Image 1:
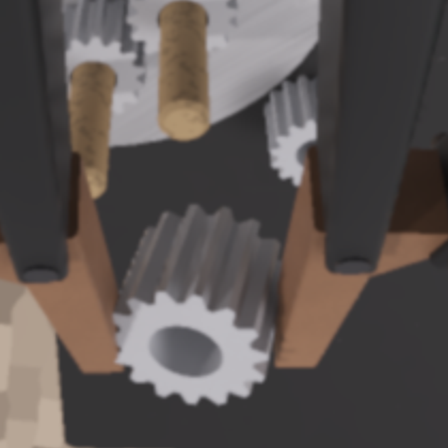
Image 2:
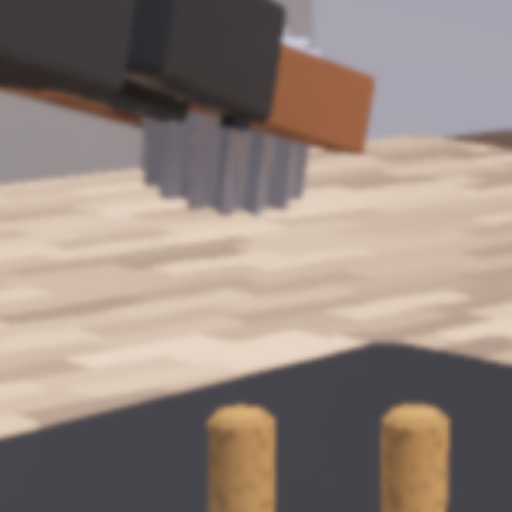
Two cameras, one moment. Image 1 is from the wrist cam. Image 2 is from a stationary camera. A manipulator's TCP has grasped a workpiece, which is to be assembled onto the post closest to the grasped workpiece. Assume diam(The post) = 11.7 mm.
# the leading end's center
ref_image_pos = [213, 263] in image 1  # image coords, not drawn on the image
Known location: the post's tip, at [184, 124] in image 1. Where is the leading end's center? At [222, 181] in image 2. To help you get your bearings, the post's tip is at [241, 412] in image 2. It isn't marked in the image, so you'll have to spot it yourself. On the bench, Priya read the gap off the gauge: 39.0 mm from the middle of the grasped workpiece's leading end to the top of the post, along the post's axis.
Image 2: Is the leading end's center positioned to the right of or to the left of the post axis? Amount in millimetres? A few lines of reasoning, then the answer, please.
Leading end at [222, 181], post at [241, 412]
Gap along the axis ≈ 39.0 mm
Pushed straight on, it lands at [224, 405]
Its miss has a component of 16.4 px to the left
Scale that way ≈ 5.63 px/mm
Offset = 16.4 / 5.63 = 2.9 mm
So: Left, 2.9 mm
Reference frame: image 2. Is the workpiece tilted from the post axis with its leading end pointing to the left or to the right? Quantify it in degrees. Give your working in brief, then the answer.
Leading end at [222, 181]
10 mm back along its center line: [228, 124]
If it were straight, that would be at [221, 120]
The difference has a component of 6.9 px to the right
At about 5.9 px/mm, that's 6.9 / 5.9 = 1.2 mm
Its back end leans asin(1.2 / 10) = 7° that way, so its leading end points to the left
So: Left, 7 degrees
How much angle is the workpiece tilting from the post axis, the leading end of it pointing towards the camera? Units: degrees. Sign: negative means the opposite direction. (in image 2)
-14
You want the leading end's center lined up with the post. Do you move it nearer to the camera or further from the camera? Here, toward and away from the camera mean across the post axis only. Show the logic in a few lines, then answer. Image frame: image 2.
Image 2: leading end at [222, 181], post at [241, 412]
Image 1: leading end at [213, 263], post at [184, 124]
Let g be the gap along the axis, d the offset away from image 2's camera, and s the offset to the right in image 2
s ≈ -2.9 mm
In image 2 it looks 39.0 mm out along the axis: 0.97 g + 0.25 d = 39.0
In image 1 it looks 5.3 mm across the axis (right is positive): 0.61 d - 0.79 s = 5.3
Solving: g = 38.9 mm, d = 4.9 mm
So: Nearer
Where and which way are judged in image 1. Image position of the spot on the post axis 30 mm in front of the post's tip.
[185, 222]
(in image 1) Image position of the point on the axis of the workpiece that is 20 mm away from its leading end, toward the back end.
[189, 339]
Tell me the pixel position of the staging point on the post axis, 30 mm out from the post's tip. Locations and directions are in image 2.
[239, 239]
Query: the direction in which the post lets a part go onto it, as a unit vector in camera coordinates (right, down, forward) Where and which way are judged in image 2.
[0.00, 0.91, 0.41]
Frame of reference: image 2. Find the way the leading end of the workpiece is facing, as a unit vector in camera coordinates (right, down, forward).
[-0.12, 0.78, 0.61]
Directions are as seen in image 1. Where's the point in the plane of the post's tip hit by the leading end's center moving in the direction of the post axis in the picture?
[208, 131]
